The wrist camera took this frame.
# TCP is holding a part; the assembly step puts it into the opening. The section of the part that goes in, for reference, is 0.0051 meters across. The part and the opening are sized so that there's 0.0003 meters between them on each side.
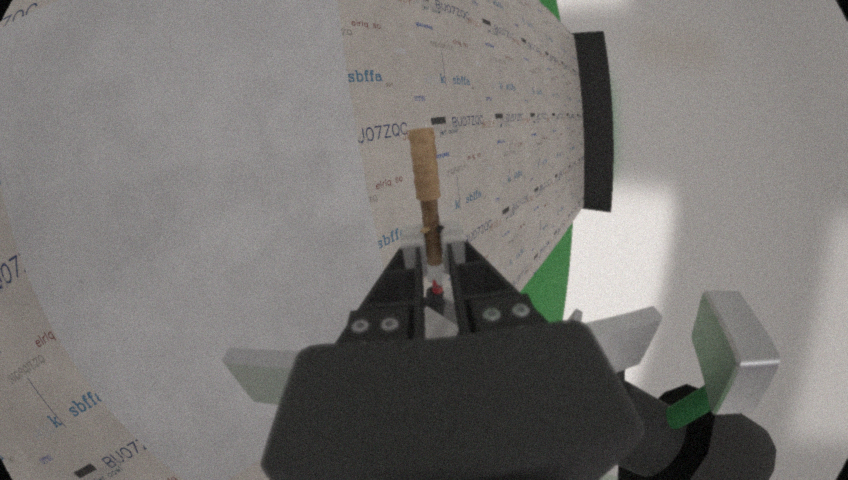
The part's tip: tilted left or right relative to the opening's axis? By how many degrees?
Right, 10°
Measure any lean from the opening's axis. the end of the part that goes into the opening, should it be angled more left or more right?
left
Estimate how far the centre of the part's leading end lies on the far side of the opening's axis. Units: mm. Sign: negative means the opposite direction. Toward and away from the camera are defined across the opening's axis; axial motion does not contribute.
-2.1
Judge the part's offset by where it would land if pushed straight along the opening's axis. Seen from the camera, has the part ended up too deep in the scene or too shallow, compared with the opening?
Too shallow
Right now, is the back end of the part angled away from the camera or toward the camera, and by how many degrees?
Toward the camera, 2 degrees
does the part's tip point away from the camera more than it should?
yes
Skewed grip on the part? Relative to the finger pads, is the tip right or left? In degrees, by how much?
0°
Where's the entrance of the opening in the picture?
(435, 290)
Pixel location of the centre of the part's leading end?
(437, 290)
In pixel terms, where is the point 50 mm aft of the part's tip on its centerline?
(428, 194)
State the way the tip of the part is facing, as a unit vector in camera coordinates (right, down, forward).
[0.10, 0.88, 0.46]
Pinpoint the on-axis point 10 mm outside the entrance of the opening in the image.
(437, 274)
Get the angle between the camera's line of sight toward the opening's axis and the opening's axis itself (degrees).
54°
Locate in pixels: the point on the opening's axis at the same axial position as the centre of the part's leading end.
(435, 287)
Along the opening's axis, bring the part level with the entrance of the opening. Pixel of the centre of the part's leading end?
(437, 293)
